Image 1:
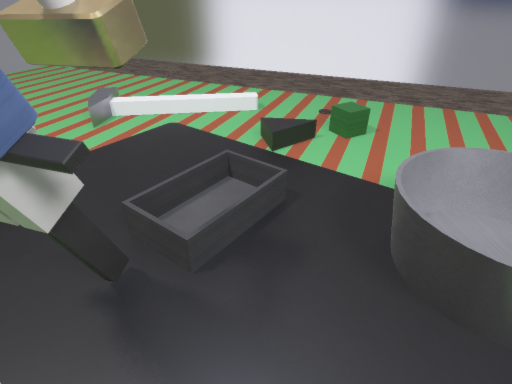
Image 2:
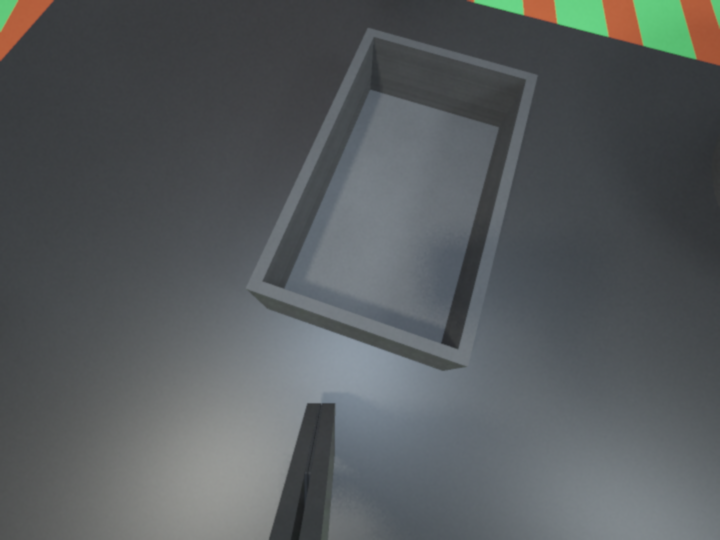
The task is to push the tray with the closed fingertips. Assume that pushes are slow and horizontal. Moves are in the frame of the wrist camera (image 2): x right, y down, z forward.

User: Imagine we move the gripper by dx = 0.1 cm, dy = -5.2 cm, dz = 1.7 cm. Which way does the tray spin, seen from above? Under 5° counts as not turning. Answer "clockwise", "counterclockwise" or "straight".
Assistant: clockwise
